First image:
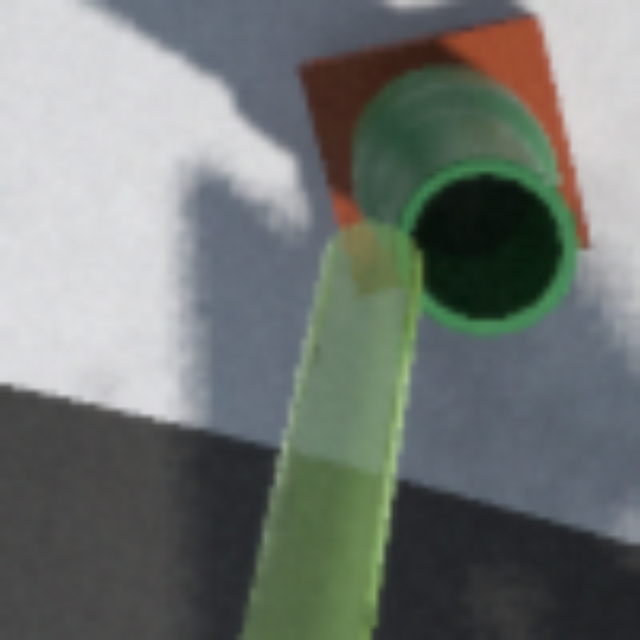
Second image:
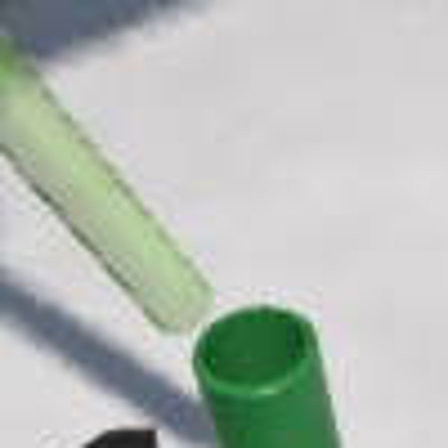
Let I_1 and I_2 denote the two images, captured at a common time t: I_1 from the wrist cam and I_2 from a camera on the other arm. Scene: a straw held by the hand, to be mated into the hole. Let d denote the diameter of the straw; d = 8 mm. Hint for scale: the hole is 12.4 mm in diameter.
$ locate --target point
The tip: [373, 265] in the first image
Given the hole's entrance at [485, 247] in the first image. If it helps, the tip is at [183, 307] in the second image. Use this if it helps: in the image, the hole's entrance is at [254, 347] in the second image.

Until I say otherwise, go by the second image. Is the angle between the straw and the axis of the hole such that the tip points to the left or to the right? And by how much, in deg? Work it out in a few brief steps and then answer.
Tip at [183, 307]
30 mm back along its center line: [44, 143]
If it were straight, that would be at [120, 94]
The difference has a component of 86.2 px to the left
At about 9.85 px/mm, that's 86.2 / 9.85 = 8.8 mm
Its back end leans asin(8.8 / 30) = 17° that way, so its tip points to the right
So: 17° right
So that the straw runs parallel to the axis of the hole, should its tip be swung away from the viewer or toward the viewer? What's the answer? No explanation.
toward
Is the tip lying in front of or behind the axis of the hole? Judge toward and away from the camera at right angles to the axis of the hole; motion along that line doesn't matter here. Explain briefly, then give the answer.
Tip at [183, 307], hole at [254, 347]
Gap along the axis ≈ 3.1 mm
Pushed straight in, it lands at [189, 326]
Its miss has a component of 36.8 px away from the viewer
Scale that way ≈ 5.8 px/mm
Offset = 36.8 / 5.8 = 6.3 mm
So: behind
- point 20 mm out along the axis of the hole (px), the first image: [505, 293]
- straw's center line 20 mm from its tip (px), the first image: [351, 388]
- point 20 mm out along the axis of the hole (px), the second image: [219, 214]
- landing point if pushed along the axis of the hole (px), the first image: [372, 259]
